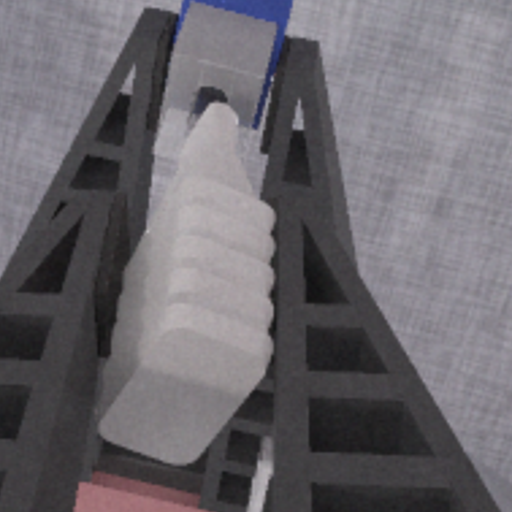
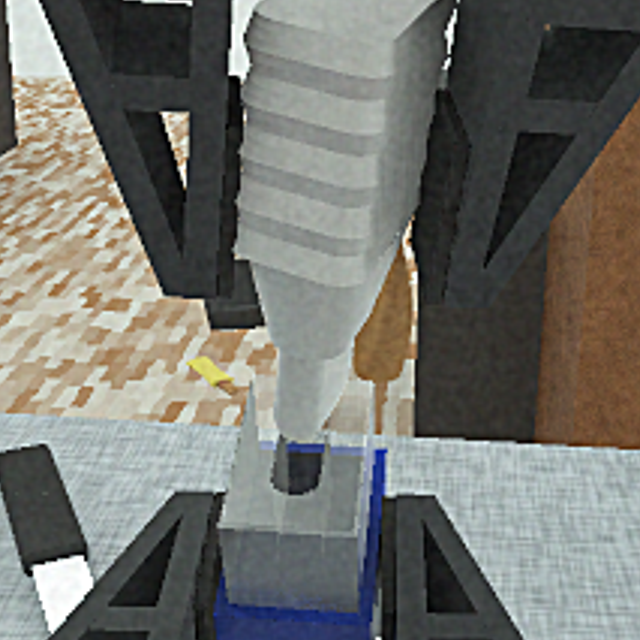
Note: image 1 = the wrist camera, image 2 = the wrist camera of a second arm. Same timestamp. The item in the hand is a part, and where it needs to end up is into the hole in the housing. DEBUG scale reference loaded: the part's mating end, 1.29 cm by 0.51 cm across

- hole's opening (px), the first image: (206, 118)
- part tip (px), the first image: (209, 128)
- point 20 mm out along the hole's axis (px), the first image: (176, 213)
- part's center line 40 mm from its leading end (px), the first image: (186, 340)
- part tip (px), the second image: (310, 412)
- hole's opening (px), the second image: (300, 447)
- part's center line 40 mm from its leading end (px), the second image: (350, 77)
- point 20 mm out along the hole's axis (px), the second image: (291, 311)
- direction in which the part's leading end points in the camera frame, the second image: [-0.11, 0.84, 0.53]
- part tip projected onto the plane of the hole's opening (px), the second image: (311, 435)
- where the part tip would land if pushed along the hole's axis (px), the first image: (214, 111)

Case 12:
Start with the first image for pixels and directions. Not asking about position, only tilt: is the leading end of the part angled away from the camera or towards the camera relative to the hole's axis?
away

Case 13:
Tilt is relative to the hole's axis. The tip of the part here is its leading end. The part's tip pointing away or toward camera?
away

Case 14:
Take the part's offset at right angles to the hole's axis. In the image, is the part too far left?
No

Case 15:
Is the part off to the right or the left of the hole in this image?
The right

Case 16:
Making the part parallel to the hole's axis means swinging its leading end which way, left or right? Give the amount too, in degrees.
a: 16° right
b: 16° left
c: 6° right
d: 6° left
c

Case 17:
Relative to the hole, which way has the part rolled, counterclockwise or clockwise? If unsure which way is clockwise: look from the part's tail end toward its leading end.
clockwise

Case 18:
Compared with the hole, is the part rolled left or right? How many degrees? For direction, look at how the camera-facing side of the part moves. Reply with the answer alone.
right, 16°

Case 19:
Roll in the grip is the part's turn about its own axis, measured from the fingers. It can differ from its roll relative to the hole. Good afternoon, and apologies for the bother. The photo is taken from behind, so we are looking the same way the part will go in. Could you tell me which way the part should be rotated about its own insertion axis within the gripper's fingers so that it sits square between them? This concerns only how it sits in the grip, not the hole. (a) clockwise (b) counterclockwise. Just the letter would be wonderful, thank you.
b

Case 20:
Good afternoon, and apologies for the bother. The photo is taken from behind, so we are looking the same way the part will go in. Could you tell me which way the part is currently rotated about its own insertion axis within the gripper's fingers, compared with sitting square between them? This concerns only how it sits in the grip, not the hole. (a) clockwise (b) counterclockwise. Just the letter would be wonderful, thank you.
a

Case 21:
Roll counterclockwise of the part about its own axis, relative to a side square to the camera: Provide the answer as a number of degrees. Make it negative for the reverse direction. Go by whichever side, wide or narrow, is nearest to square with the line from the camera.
-22

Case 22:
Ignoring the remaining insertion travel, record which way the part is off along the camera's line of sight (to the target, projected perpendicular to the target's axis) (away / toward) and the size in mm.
Toward, 1.8 mm

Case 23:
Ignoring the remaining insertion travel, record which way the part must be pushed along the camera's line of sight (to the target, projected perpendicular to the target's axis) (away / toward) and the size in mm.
Away, 1.8 mm
